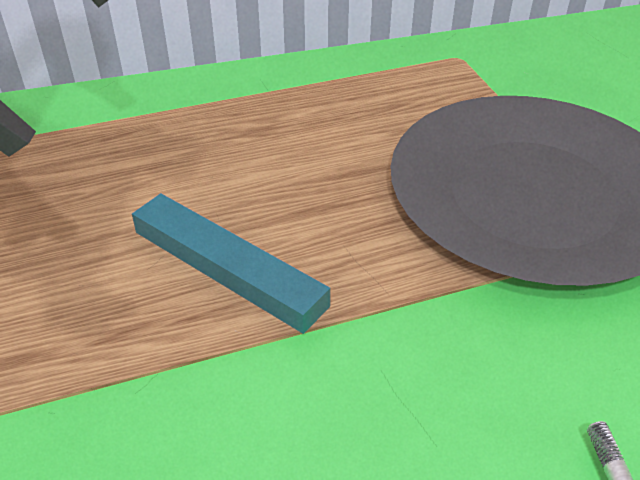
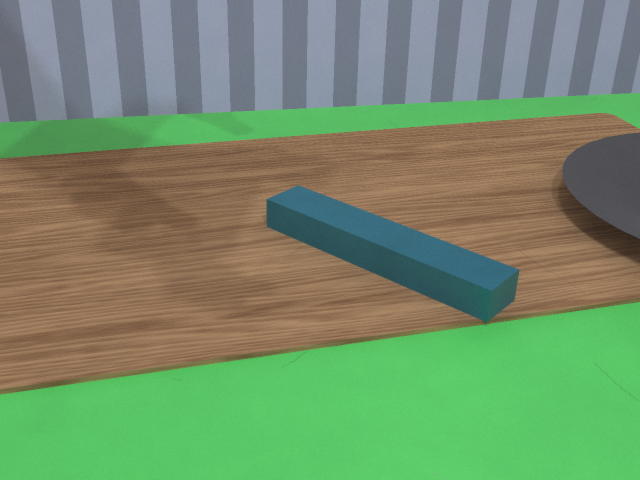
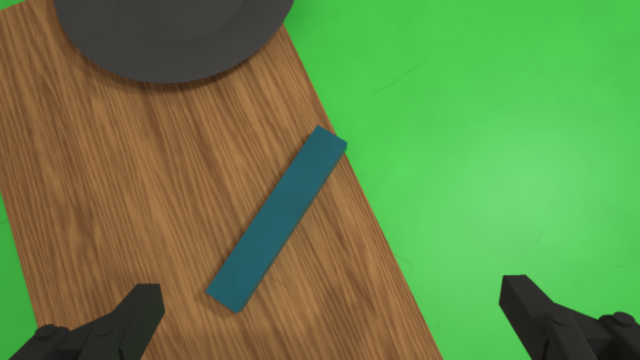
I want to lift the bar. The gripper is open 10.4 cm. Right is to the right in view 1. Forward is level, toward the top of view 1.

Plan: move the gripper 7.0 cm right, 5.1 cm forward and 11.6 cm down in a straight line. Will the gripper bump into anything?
No.
